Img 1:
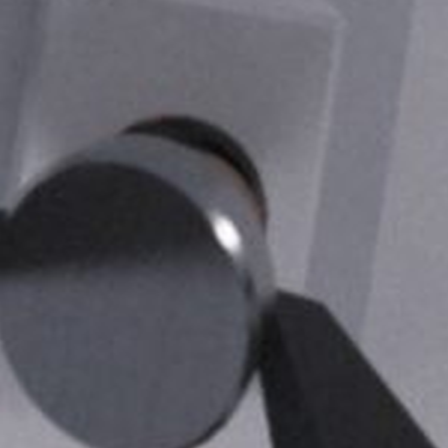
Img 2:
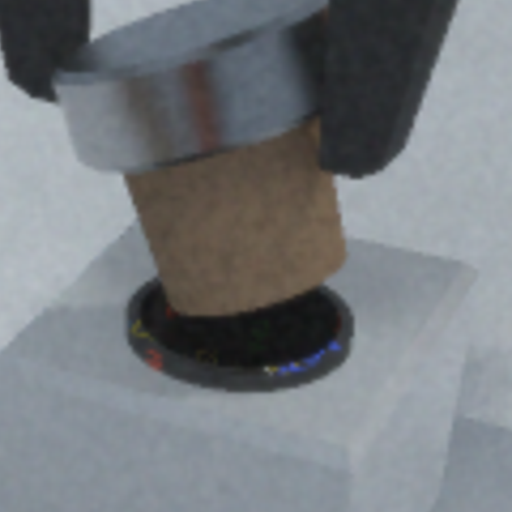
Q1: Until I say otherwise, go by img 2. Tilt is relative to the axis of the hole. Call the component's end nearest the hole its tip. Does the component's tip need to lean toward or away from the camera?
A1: It needs to lean away from the camera.
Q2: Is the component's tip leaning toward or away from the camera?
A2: It's leaning toward the camera.
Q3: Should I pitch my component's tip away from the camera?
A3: Yes.
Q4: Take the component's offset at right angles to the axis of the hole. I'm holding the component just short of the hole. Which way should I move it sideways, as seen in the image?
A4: Left.
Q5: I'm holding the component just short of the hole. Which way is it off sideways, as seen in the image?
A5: Right.
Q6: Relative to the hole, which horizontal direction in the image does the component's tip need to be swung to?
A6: Left
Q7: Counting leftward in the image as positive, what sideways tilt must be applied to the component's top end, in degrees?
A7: -19°
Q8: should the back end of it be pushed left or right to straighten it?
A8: right
